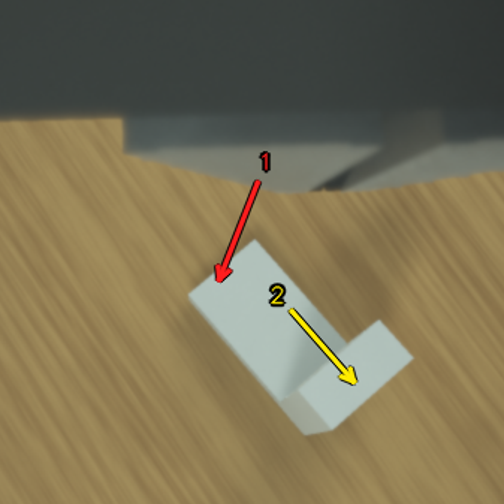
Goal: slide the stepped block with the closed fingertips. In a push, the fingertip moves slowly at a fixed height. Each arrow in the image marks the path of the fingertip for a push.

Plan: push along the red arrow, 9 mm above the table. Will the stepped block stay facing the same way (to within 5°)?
No.
